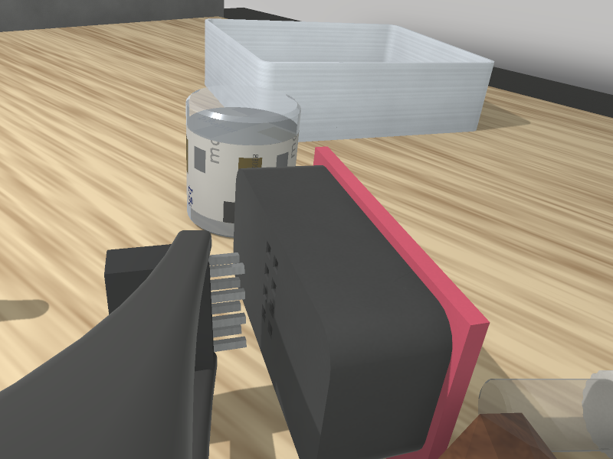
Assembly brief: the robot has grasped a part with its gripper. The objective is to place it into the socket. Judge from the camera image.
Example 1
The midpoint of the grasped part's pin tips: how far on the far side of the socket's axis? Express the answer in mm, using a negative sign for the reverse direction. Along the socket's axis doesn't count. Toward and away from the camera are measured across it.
-0.7

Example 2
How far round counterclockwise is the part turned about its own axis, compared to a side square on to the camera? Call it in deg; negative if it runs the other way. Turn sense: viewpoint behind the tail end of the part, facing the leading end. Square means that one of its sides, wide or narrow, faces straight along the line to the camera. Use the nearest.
-28

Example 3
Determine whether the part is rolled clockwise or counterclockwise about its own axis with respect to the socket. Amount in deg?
Counterclockwise, 11°

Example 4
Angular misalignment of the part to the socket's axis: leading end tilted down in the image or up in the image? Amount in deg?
0°

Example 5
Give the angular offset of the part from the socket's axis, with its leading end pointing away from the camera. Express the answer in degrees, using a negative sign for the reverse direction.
-2

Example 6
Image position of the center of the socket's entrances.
(269, 290)

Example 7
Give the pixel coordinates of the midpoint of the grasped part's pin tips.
(242, 299)

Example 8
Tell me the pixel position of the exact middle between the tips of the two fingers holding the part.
(199, 300)

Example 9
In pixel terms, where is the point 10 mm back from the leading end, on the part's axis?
(208, 303)

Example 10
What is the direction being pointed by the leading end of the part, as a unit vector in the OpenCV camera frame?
[0.96, -0.08, 0.27]

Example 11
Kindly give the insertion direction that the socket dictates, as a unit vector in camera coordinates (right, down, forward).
[0.95, -0.07, 0.31]

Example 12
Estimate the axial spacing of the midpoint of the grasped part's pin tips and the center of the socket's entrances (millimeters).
8.7 mm

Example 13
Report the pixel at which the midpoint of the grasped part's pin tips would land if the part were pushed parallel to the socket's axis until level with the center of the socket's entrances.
(270, 296)

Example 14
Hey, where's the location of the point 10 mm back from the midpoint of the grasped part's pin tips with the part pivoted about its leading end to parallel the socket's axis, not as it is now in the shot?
(208, 303)
